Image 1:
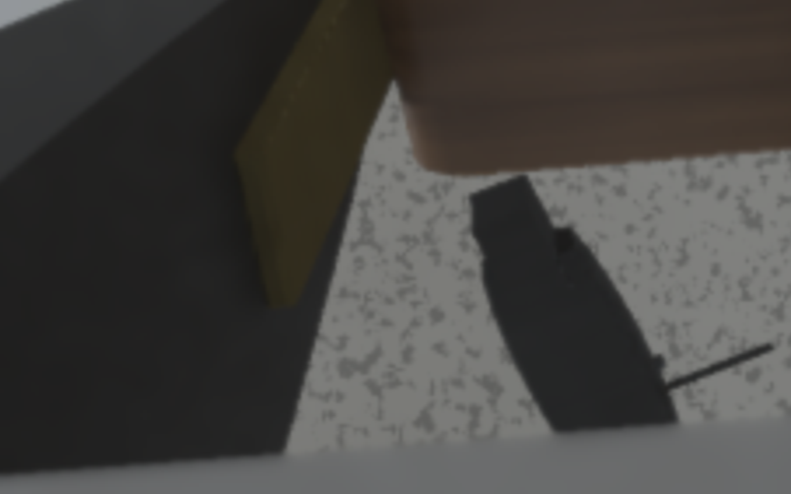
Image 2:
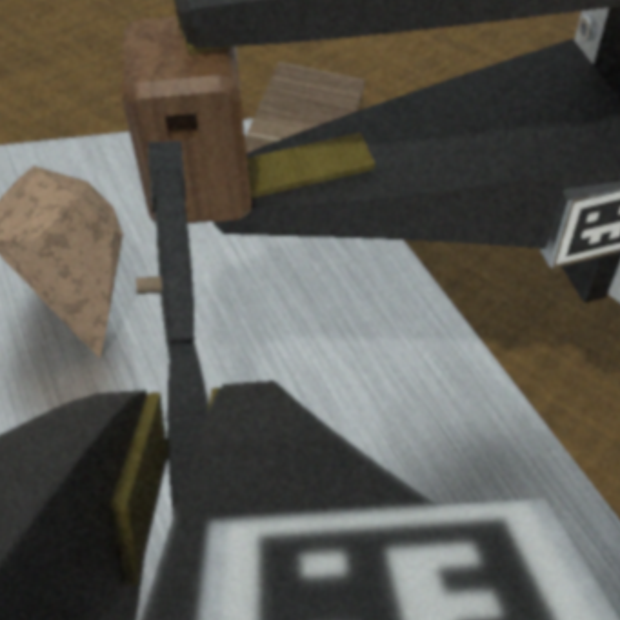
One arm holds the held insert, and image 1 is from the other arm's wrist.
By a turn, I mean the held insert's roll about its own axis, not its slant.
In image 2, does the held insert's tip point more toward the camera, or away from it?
Away

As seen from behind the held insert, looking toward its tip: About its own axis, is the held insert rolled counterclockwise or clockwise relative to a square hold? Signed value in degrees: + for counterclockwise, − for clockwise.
-10
